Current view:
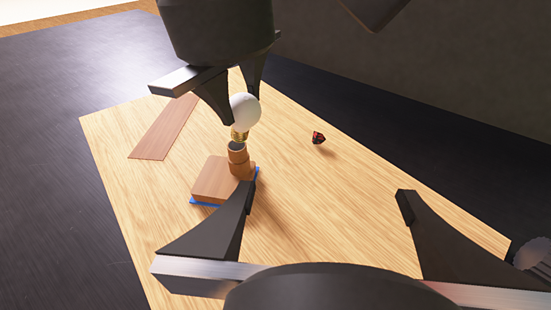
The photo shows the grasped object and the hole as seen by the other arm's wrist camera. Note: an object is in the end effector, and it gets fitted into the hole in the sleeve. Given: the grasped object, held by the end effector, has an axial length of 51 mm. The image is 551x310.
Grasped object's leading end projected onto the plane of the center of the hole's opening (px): x=240, y=149
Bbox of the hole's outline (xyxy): [228, 139, 245, 150]
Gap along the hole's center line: 18.1 mm
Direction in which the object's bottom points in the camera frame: [-0.25, 0.52, 0.81]
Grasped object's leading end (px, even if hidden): x=239, y=136
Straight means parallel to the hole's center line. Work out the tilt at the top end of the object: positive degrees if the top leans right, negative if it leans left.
+10.3°
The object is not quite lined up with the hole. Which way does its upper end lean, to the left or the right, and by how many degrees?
To the right, 10.3°
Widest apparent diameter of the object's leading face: 16 px
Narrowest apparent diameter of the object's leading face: 13 px
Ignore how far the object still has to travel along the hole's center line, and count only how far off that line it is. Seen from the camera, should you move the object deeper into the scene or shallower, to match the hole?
Deeper
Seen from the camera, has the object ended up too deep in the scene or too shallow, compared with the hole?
Too shallow
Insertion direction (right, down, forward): [-0.03, 0.68, 0.73]
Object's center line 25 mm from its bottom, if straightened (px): x=236, y=115
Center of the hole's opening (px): x=236, y=144
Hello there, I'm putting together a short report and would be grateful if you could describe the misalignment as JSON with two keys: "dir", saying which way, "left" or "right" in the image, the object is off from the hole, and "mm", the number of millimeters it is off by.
{"dir": "right", "mm": 3.7}
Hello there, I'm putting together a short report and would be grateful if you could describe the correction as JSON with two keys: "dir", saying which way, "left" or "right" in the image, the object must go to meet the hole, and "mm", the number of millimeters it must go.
{"dir": "left", "mm": 3.7}
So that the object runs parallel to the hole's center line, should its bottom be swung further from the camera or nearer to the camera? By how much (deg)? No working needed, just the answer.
Nearer, 12.8 deg
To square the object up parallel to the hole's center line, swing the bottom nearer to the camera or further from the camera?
Nearer
